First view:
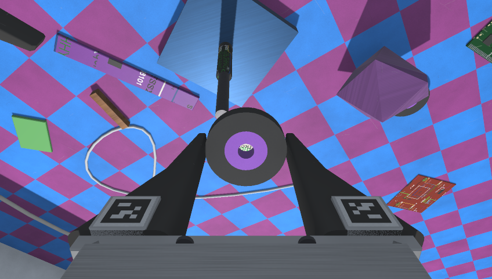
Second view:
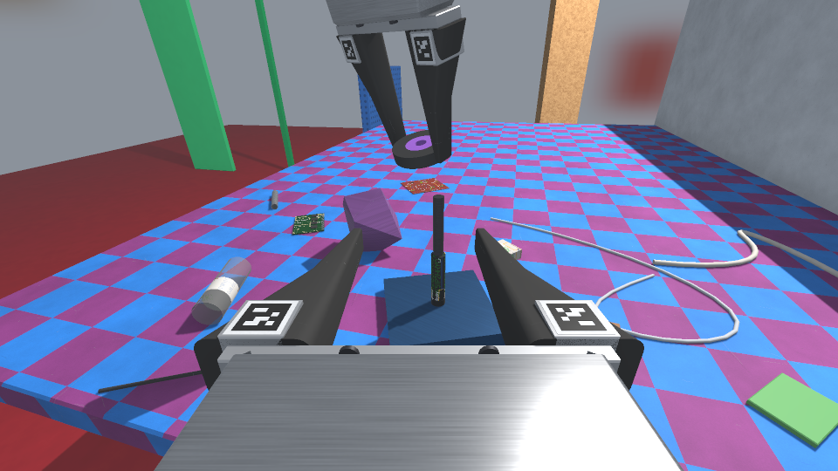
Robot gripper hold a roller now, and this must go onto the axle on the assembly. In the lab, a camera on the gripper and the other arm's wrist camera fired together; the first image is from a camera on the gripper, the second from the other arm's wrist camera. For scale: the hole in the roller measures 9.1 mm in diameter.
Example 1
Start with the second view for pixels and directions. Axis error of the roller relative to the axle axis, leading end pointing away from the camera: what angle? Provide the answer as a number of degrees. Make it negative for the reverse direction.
13

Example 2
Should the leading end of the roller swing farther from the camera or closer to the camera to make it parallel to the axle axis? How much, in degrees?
closer, 13 degrees

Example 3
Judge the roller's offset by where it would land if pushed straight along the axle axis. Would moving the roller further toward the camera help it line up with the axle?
Yes

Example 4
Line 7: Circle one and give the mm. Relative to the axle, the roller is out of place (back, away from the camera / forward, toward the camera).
Back, away from the camera, 9.6 mm

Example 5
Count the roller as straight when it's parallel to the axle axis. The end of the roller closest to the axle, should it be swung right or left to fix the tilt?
It should be swung left.

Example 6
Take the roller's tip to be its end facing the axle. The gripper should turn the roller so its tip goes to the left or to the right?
So the tip goes to the left.
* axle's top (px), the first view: (221, 115)
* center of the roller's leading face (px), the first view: (246, 144)
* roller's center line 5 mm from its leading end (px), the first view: (246, 147)
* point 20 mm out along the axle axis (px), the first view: (220, 134)
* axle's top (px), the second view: (438, 196)
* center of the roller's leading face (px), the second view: (423, 154)
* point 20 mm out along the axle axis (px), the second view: (438, 171)
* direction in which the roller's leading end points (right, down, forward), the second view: [0.22, 0.75, 0.63]
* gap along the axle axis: 31.1 mm
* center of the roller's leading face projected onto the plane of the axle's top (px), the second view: (423, 192)
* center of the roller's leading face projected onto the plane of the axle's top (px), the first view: (244, 112)

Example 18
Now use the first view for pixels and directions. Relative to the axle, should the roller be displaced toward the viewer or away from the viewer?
Away from the viewer

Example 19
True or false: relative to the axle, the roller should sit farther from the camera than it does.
True
